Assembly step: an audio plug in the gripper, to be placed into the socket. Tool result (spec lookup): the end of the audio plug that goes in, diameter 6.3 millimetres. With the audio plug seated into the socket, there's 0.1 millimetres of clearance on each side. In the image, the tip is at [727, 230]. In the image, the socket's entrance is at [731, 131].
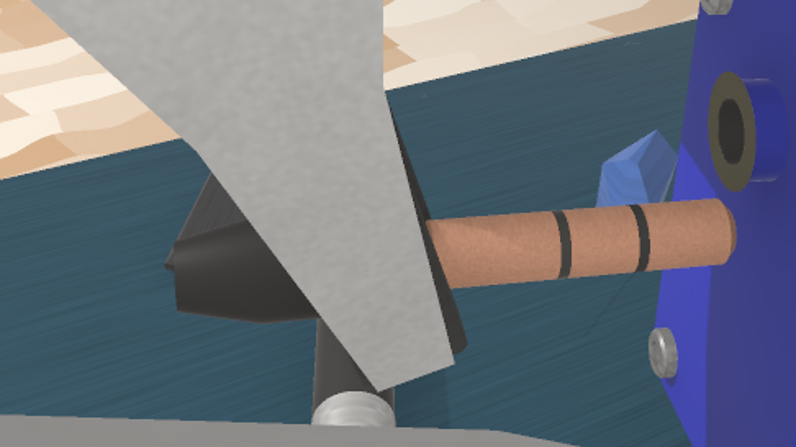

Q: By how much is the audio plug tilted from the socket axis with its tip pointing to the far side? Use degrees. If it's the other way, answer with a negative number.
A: 0
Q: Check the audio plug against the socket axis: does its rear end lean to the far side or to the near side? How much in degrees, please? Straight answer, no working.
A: 0°
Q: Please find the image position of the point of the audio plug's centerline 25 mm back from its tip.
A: [473, 251]
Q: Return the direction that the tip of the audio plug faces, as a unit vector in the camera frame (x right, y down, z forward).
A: [0.97, -0.05, 0.23]
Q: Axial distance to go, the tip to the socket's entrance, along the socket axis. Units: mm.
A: 0.8 mm
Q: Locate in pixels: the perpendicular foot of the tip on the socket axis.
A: [722, 132]
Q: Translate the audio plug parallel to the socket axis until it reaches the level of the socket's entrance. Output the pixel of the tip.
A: [735, 229]
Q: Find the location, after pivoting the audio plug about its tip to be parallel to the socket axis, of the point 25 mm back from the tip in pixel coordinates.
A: [473, 250]
